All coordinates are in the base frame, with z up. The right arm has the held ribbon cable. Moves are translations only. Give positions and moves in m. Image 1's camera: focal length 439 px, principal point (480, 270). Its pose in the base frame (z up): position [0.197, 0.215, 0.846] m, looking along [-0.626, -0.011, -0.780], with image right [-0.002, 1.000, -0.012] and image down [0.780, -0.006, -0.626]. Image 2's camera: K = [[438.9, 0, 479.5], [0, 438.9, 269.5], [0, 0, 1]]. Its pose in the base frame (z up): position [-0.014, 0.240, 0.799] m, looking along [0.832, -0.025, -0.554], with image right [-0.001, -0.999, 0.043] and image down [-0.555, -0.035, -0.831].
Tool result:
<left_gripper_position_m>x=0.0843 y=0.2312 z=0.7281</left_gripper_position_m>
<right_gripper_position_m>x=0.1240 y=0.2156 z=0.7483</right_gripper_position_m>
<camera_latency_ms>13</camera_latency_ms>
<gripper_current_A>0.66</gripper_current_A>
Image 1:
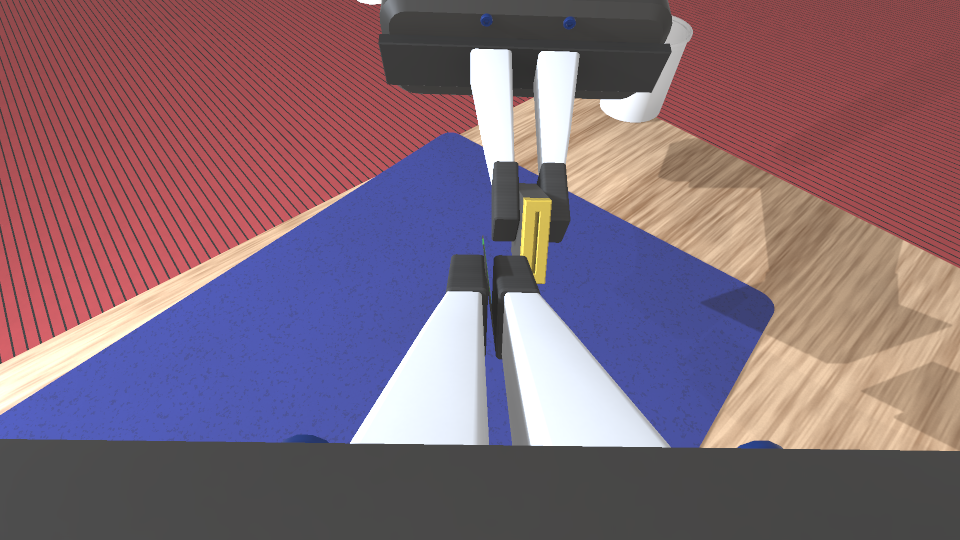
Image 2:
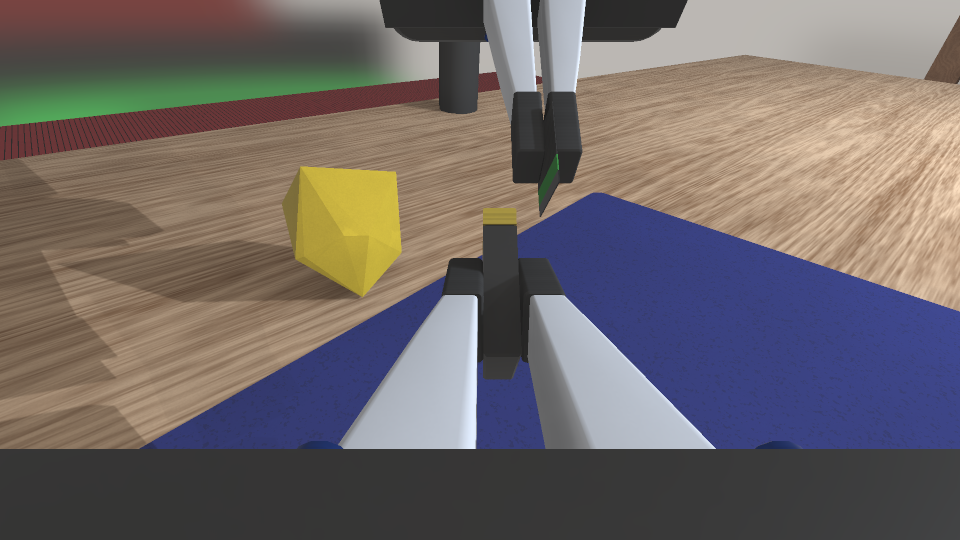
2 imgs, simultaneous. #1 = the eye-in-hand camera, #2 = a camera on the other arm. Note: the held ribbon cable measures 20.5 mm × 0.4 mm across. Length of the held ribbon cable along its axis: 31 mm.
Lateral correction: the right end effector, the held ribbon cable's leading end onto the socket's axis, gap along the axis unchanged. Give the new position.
x=0.1219 y=0.2323 z=0.7509
